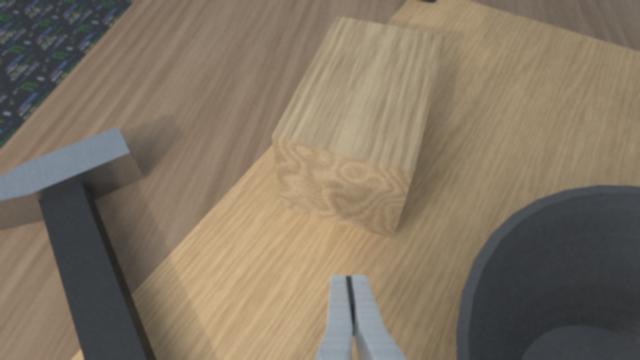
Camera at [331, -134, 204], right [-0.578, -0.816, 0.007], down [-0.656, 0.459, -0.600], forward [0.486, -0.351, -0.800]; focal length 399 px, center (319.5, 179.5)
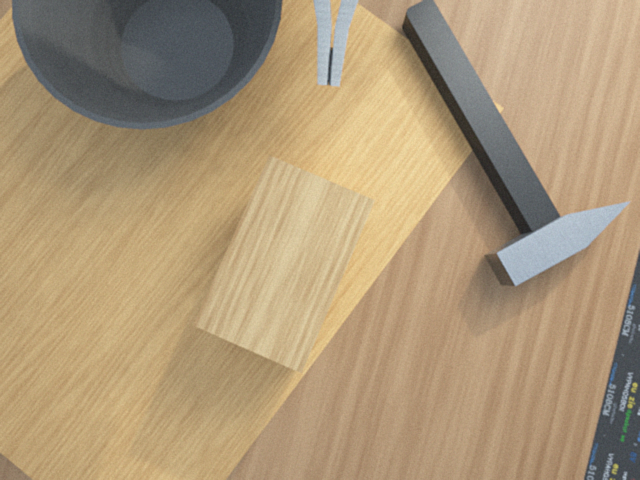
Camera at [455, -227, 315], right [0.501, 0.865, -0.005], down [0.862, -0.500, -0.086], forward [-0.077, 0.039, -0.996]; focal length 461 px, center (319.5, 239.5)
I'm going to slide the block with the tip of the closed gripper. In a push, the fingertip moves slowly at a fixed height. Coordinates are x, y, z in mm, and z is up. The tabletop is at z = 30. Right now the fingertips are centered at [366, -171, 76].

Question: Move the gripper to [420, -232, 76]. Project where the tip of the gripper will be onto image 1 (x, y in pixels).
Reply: [382, 119]

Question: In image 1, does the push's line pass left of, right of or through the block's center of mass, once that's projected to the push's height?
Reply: Right of it

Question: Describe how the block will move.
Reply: It slides, and turns counterclockwise by about 10° (seen from above).

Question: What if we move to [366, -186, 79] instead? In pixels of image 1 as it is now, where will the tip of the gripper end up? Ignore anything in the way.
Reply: [383, 262]

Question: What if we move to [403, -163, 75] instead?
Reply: [270, 225]

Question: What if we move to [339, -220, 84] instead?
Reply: [521, 264]

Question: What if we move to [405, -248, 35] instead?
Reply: [413, 179]

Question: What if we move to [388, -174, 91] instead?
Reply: [317, 214]

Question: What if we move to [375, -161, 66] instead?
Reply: [309, 295]
